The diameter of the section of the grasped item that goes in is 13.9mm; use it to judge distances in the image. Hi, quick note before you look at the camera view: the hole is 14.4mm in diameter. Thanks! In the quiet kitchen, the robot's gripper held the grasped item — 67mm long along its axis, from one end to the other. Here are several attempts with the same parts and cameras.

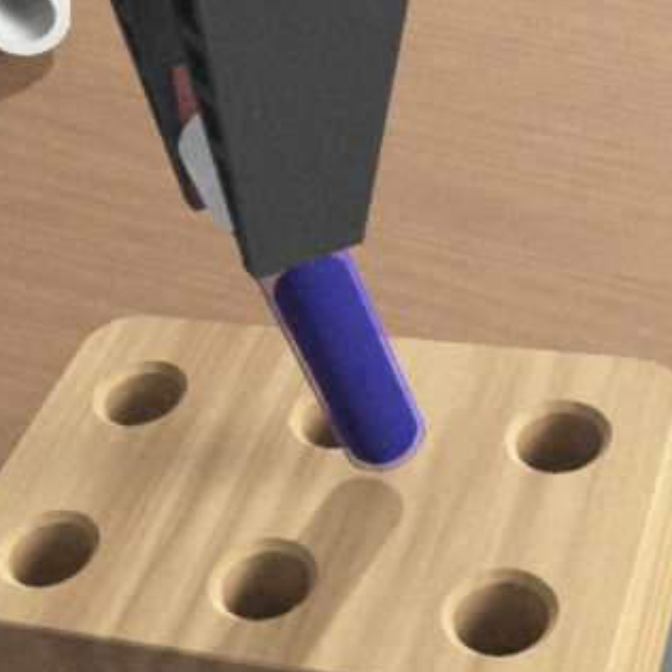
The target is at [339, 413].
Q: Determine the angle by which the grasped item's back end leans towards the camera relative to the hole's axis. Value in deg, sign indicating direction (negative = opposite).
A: 4.2

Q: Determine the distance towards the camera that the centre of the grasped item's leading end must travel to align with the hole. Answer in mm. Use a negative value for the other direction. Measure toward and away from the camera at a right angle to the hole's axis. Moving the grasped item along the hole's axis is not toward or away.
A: -15.1

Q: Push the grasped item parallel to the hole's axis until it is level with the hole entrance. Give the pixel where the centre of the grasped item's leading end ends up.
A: [390, 464]

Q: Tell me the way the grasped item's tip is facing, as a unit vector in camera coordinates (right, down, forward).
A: [0.31, 0.62, 0.72]

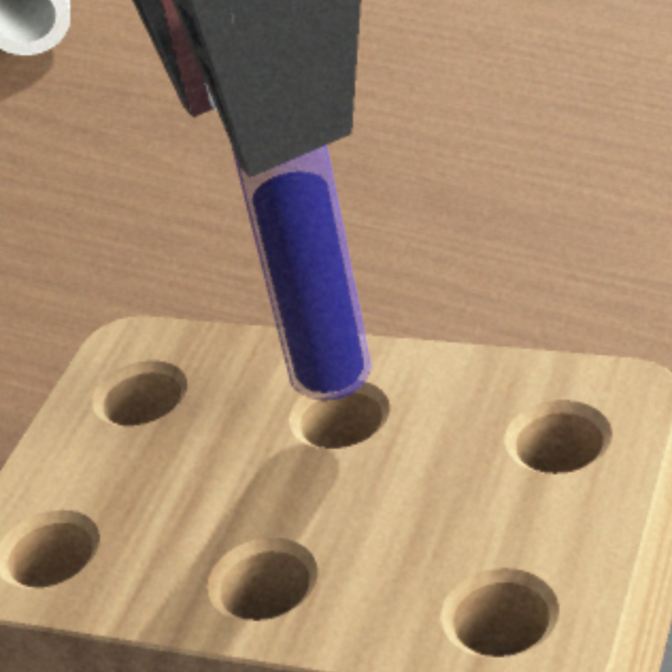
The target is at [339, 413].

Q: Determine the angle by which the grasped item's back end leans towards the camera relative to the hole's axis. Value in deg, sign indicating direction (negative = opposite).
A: 0.0

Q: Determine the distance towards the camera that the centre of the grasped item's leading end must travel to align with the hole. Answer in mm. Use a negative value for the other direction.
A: 0.0

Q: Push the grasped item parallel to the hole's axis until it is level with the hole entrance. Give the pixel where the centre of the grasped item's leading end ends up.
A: [339, 413]

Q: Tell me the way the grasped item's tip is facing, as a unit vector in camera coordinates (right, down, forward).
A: [0.16, 0.72, 0.68]

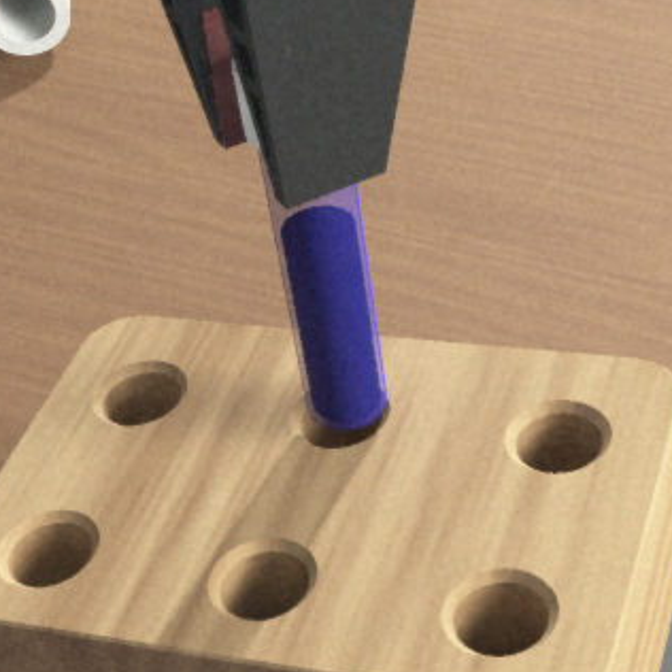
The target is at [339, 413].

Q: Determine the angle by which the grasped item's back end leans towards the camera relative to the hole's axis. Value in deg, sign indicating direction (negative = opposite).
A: -0.4

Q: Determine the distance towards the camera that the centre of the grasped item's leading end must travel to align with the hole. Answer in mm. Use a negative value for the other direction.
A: -0.9

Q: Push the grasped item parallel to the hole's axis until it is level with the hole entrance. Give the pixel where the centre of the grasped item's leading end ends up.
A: [349, 414]

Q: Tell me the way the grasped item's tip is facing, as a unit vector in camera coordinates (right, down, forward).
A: [0.12, 0.73, 0.67]

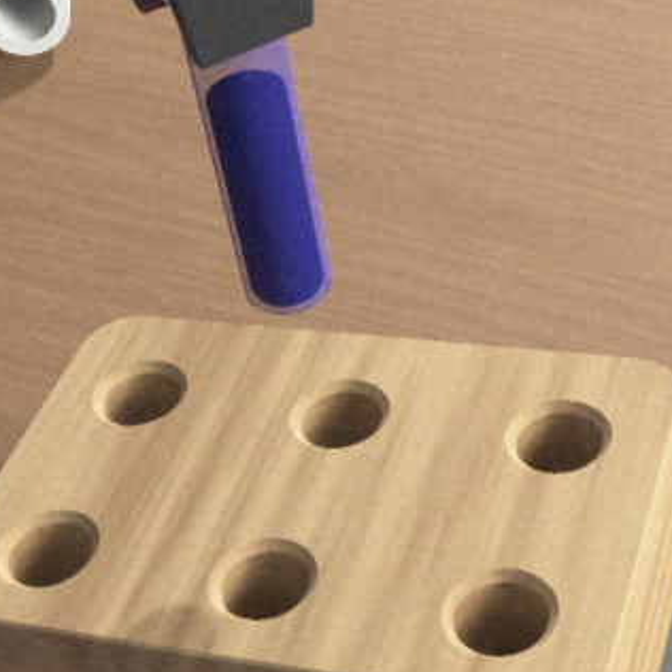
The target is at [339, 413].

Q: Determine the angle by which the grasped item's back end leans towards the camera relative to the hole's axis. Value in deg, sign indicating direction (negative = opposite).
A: 3.2

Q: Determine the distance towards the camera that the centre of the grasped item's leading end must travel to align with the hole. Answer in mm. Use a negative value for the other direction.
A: -1.0

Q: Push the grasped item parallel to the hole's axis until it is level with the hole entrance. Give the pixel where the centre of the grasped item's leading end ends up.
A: [320, 421]

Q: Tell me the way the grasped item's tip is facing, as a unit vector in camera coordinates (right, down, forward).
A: [0.14, 0.68, 0.72]

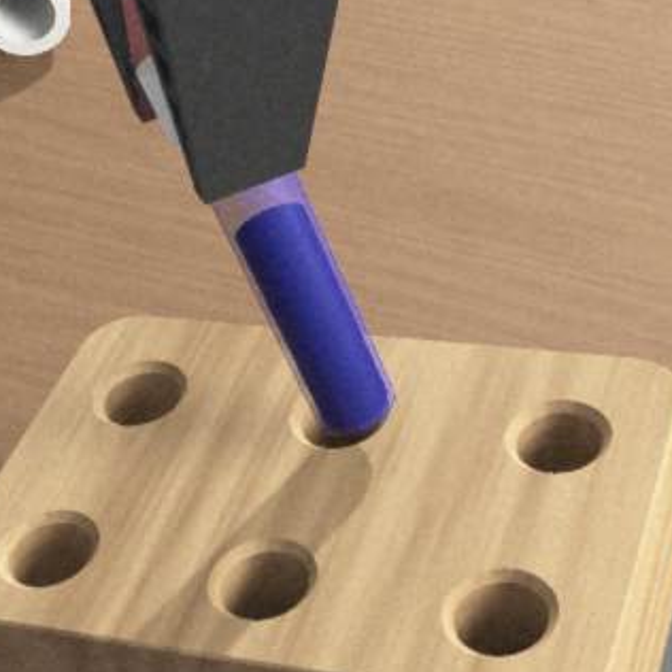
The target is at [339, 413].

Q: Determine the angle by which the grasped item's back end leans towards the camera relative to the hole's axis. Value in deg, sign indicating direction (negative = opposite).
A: -12.1

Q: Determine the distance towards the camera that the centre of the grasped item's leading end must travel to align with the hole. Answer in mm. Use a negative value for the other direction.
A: -7.2

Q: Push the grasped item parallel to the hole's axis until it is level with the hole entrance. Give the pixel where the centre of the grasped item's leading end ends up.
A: [363, 436]

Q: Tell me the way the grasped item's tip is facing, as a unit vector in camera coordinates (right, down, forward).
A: [0.37, 0.78, 0.50]

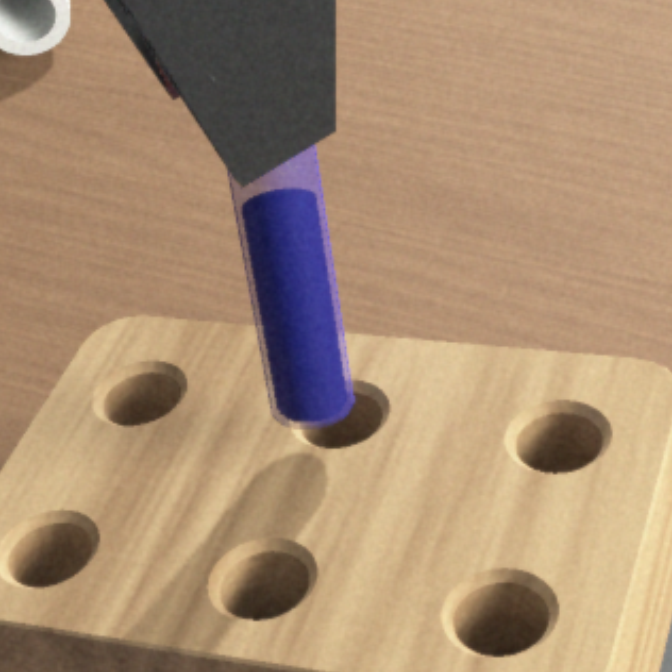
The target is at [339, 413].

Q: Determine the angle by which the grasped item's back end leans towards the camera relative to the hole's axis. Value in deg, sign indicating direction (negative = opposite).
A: -12.7

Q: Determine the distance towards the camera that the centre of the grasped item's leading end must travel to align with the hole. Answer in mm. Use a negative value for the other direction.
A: -5.9

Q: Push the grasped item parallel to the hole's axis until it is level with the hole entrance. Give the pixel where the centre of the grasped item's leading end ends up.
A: [320, 441]

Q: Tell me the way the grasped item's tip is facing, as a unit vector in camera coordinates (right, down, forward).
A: [0.13, 0.86, 0.50]

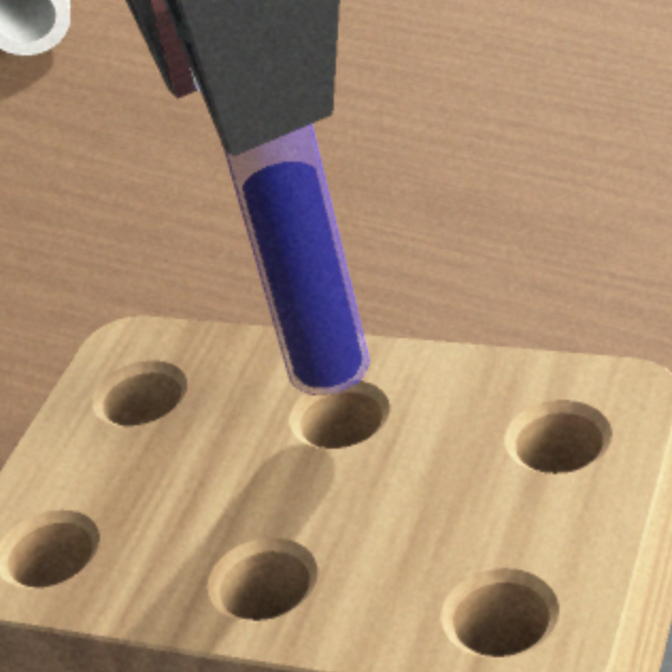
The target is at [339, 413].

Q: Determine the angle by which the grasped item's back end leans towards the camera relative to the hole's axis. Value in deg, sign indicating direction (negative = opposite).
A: -5.4

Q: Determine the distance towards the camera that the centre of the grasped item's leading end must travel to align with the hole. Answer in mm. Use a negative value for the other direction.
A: 0.0

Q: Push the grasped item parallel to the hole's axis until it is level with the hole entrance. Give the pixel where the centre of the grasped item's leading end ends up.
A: [339, 413]

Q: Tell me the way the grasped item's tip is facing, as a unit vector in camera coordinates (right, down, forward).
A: [0.20, 0.77, 0.60]
